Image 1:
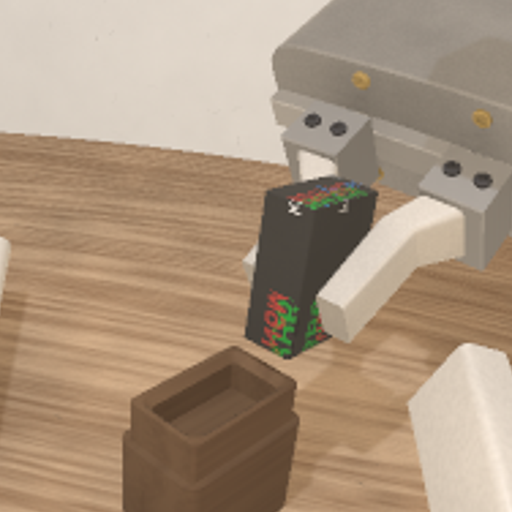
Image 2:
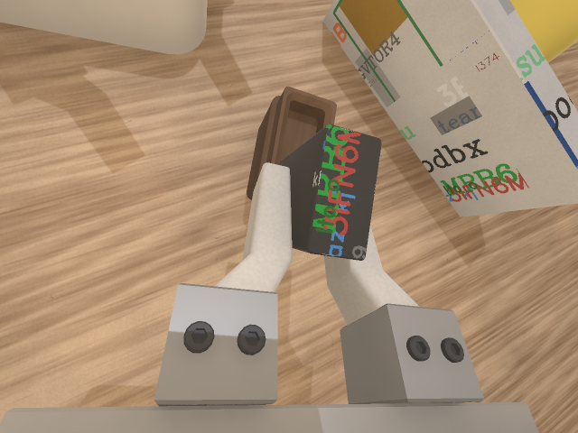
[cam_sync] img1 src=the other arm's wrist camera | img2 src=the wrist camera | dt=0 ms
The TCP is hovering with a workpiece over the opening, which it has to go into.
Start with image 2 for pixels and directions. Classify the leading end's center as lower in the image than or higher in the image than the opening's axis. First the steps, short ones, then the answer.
Leading end at x=293, y=203, opening at x=304, y=137
Gap along the axis ≈ 5.6 mm
Pushed straight in, it lands at x=288, y=206
Its miss has a component of 70.1 px toward the bottom of the picture
Scale that way ≈ 2.83 px/mm
Offset = 70.1 / 2.83 = 24.8 mm
Answer: lower
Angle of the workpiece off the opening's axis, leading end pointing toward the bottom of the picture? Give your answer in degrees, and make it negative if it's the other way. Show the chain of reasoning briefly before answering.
Leading end at x=293, y=203
30 mm back along its center line: x=335, y=195
If it were straight, that would be at x=335, y=183
The difference has a component of 11.9 px toward the bottom of the picture
At about 4.49 px/mm, that's 11.9 / 4.49 = 2.7 mm
Its tail end leans asin(2.7 / 30) = 5° that way, so its leading end points toward the top of the picture
Answer: -5
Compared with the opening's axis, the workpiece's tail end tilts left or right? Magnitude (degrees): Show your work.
Leading end at x=293, y=203
30 mm back along its center line: x=335, y=195
If it were straight, that would be at x=335, y=183
The difference has a component of 0.3 px right
At about 4.16 px/mm, that's 0.3 / 4.16 = 0.1 mm
Its tail end leans asin(0.1 / 30) = 0° that way
Answer: 0°
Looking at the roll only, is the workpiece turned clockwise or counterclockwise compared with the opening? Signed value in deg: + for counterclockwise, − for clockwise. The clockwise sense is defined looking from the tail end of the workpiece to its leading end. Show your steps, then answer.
Across its leading end, its midline runs from x=286, y=244 to x=299, y=163
Matched to the opening, that would run from x=285, y=243 to x=300, y=164
So it's rolled about 2° counterclockwise
Answer: 2
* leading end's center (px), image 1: x=298, y=332
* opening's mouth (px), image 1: x=216, y=391
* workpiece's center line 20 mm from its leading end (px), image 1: x=313, y=254
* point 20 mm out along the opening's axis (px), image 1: x=222, y=313
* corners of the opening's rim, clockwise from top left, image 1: x=149, y=401, x=234, y=355, x=279, y=381, x=194, y=433
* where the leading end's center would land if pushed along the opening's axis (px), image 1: x=295, y=352
